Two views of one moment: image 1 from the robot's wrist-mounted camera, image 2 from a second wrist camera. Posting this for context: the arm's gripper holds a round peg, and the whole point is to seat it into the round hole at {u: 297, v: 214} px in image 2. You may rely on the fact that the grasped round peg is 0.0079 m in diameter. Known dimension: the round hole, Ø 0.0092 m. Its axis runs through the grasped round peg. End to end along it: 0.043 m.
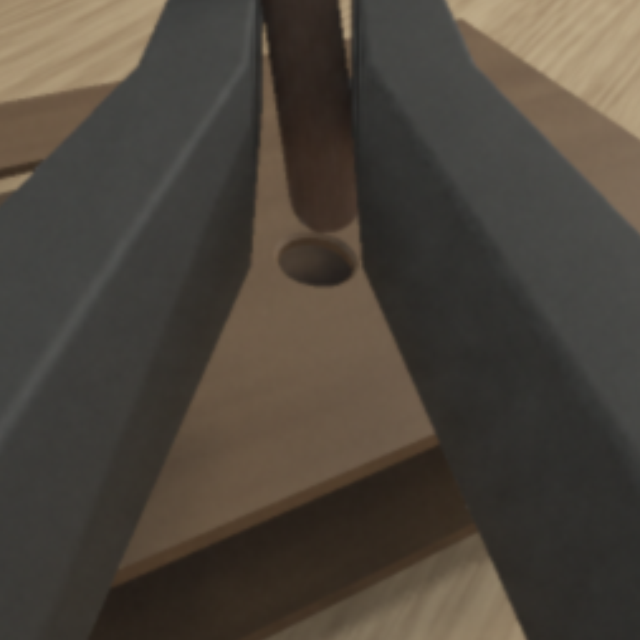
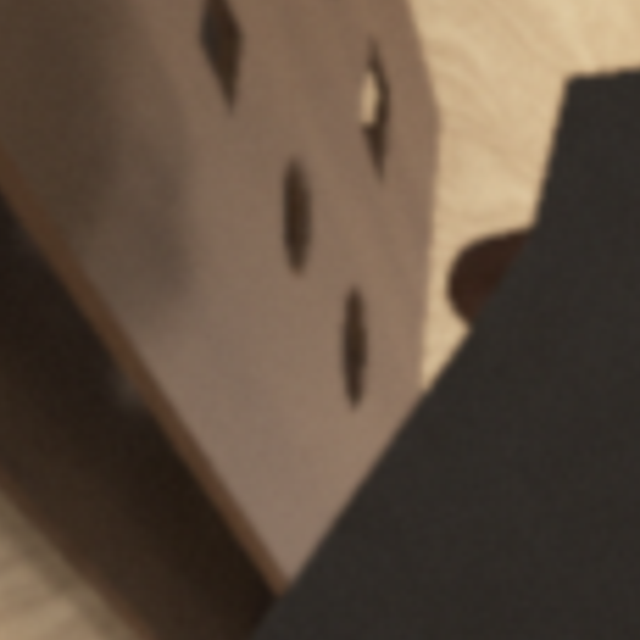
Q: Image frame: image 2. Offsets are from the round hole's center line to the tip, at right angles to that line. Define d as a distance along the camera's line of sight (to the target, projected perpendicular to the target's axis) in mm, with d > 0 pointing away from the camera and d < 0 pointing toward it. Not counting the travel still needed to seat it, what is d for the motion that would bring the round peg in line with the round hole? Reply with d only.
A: 11.8

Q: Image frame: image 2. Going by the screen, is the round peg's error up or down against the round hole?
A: The error is down on the screen.

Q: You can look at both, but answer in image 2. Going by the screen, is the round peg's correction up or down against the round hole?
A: The correction is up on the screen.

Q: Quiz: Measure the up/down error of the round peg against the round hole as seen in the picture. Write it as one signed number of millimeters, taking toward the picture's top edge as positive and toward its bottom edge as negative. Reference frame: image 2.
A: -6.6 mm

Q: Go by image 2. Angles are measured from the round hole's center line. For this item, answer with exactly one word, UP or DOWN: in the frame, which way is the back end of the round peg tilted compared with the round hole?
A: UP

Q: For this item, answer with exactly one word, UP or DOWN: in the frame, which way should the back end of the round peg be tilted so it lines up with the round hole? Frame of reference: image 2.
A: DOWN

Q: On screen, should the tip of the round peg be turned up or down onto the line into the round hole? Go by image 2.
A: up

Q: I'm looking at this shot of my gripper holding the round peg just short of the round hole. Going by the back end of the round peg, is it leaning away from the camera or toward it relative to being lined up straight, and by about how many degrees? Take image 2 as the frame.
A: Toward the camera, 7°

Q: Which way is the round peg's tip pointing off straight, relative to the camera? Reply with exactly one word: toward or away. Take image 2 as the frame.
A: away
